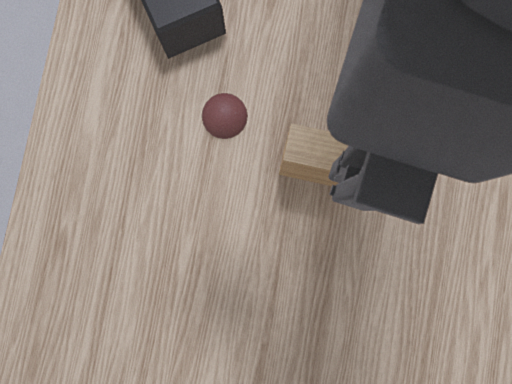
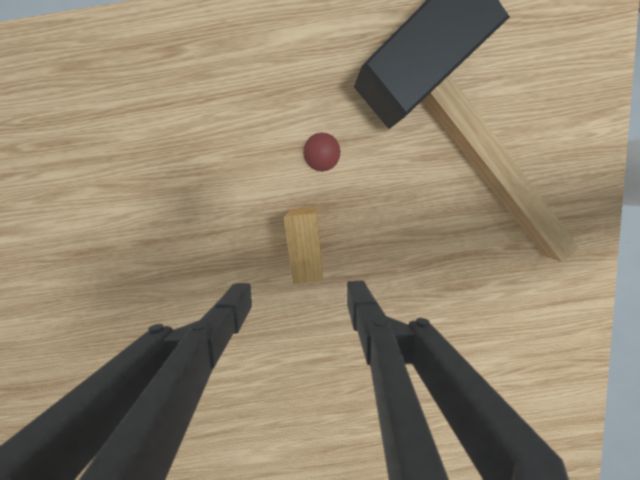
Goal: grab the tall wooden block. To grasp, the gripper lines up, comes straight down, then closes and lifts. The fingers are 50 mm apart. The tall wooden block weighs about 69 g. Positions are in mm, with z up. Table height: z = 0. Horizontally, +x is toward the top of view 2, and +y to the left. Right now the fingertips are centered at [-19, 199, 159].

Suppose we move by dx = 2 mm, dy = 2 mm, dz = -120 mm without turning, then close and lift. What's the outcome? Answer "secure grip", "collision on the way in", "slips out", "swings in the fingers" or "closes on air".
secure grip
